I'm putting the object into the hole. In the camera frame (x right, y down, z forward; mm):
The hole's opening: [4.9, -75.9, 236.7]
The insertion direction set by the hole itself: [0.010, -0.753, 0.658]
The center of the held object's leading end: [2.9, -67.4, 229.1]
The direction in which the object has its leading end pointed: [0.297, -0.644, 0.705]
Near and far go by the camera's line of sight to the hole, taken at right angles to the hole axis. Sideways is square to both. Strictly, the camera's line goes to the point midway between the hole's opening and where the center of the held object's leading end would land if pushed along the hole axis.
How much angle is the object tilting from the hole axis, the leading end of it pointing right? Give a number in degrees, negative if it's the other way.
17
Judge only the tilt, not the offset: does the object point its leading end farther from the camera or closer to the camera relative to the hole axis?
farther
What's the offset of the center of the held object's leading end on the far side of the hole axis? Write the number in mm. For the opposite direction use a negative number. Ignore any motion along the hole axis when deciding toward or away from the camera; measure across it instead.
0
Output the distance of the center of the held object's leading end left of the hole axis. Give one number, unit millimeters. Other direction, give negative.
2
